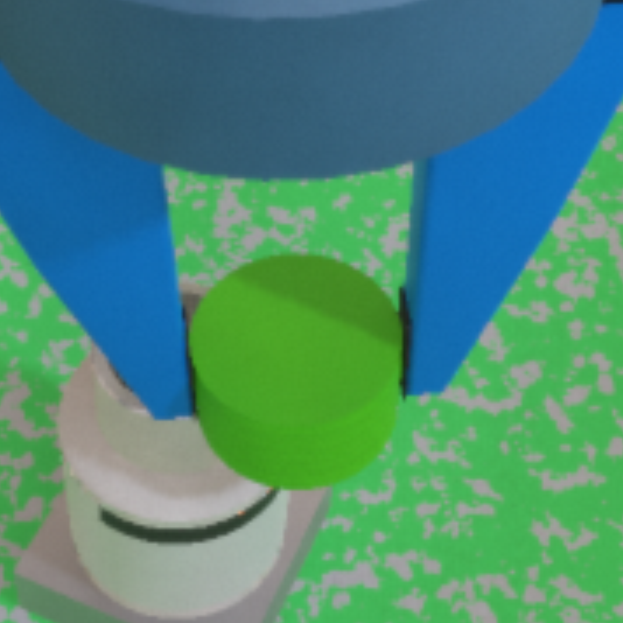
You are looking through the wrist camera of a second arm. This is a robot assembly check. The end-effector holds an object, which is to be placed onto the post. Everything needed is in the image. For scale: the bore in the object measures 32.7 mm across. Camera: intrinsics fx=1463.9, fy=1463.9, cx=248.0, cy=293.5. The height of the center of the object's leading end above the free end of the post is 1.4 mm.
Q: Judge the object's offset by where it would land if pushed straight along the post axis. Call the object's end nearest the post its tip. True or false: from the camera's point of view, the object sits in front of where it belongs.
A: True

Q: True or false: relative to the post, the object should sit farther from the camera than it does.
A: True
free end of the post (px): (175, 346)
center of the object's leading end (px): (297, 404)
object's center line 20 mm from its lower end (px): (295, 338)
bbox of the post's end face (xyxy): [94, 282, 257, 415]
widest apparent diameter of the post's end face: 163 px
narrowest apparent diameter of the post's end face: 132 px
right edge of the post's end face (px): (257, 349)
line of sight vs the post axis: 36°
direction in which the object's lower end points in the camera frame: [0.04, 0.61, 0.79]
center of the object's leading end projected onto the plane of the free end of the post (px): (296, 408)
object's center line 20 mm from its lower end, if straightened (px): (304, 337)
